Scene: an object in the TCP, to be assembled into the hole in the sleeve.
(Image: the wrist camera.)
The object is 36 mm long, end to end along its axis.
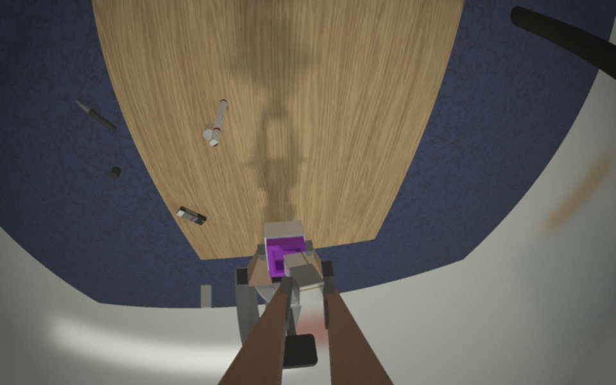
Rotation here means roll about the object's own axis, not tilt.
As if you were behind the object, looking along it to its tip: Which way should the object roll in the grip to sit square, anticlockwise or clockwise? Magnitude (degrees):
0 deg
